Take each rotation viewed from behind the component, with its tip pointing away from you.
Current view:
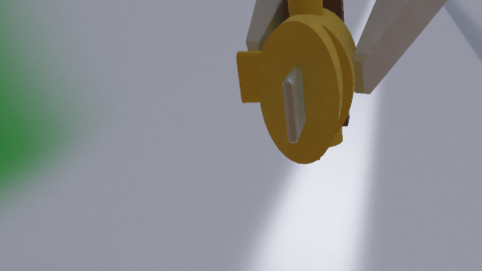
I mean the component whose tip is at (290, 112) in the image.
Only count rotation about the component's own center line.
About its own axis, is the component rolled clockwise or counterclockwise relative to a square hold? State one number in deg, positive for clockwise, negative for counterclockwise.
6
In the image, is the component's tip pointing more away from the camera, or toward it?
Toward
